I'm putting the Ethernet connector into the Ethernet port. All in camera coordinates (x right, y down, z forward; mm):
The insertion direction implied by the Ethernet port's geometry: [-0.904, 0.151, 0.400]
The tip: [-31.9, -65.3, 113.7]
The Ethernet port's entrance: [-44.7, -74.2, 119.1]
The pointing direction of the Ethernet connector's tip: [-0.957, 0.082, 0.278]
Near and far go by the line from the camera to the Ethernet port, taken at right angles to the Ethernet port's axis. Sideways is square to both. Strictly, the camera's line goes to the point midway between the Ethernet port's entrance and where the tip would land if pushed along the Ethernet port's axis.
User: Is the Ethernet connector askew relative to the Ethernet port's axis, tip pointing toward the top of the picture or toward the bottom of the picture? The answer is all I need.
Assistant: Up

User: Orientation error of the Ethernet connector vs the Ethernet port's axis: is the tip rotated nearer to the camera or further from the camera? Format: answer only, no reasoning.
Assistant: Nearer

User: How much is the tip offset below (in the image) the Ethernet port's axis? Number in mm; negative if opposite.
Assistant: +8.3
